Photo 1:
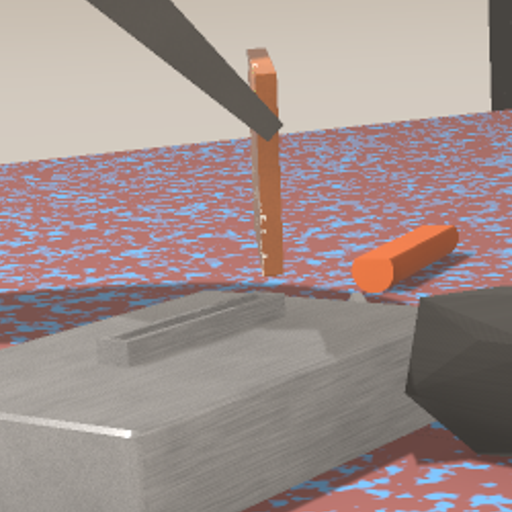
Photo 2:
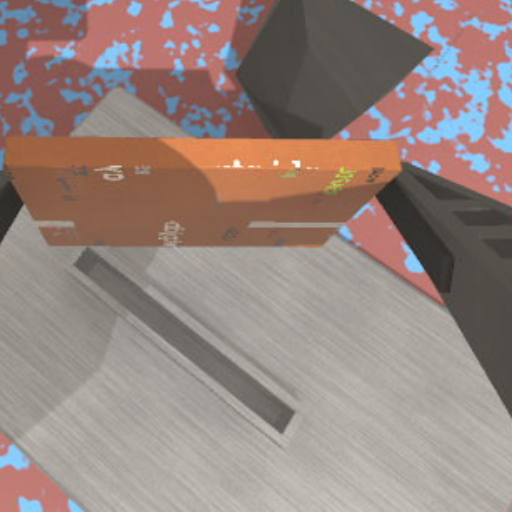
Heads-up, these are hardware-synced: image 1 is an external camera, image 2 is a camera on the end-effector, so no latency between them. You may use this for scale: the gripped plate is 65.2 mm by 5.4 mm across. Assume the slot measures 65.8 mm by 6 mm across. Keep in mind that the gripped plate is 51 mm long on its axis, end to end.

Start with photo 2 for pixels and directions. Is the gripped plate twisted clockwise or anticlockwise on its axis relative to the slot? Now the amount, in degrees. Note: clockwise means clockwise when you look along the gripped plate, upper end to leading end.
Anticlockwise, 37.6 degrees
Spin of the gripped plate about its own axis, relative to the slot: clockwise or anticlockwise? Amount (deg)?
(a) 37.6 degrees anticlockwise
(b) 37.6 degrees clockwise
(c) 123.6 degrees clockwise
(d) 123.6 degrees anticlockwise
a
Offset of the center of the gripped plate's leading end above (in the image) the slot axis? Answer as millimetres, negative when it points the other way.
+21
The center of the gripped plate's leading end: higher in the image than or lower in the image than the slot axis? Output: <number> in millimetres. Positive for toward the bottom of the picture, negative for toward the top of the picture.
-21
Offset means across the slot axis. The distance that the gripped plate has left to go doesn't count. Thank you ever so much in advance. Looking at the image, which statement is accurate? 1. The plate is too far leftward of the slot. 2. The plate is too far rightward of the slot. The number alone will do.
2
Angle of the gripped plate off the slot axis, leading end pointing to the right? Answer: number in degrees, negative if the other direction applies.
-2.9
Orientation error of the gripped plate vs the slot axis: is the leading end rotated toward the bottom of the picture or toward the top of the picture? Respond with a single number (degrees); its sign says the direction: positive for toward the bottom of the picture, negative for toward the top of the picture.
+0.9
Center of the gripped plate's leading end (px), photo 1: [268, 249]
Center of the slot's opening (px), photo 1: [194, 315]
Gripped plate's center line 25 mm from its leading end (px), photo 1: [264, 158]
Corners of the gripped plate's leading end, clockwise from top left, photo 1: [254, 227], [272, 226], [284, 275], [262, 276]
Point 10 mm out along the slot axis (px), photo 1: [192, 278]
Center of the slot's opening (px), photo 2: [178, 334]
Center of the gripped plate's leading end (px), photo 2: [185, 235]
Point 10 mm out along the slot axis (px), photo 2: [178, 329]
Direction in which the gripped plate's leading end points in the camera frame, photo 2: [-0.04, 0.44, 0.90]
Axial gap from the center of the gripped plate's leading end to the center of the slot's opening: 17 mm
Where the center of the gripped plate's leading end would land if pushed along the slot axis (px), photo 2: [185, 251]
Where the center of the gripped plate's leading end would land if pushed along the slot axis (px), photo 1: [271, 311]
